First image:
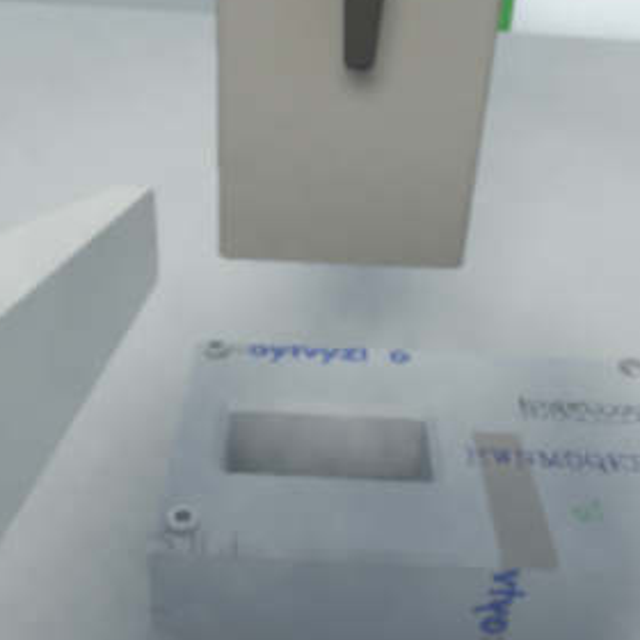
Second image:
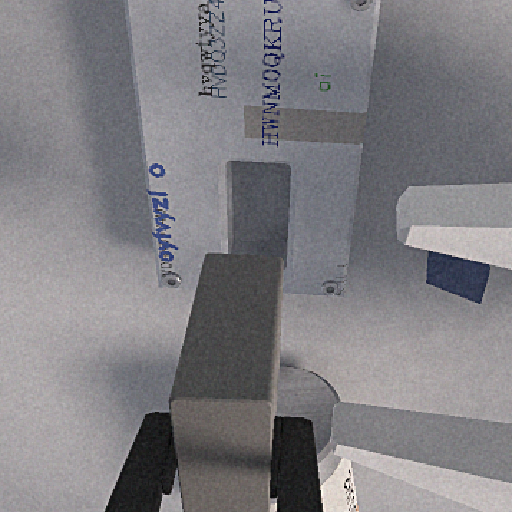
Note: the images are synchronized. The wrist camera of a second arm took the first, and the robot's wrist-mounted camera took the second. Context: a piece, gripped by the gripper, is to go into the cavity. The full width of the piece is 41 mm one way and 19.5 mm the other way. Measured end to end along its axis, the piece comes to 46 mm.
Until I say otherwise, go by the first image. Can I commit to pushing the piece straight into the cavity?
Yes. It's lined up and straight, so slide it straight in.
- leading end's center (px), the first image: [339, 239]
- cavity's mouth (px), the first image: [327, 437]
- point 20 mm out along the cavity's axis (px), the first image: [333, 355]
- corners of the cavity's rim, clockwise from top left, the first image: [229, 402], [425, 411], [436, 475], [219, 465]
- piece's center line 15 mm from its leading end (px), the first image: [345, 159]
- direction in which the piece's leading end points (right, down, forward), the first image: [-0.04, 0.87, 0.50]
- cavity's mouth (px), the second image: [257, 222]
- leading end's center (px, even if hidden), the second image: [244, 315]
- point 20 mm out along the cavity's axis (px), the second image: [252, 259]
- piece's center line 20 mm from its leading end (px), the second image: [237, 371]
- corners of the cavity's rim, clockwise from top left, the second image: [224, 163], [291, 167], [286, 273], [227, 271]
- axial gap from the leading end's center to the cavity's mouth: 44.4 mm
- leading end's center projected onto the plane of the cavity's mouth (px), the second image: [257, 223]
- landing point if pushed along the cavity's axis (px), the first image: [326, 437]
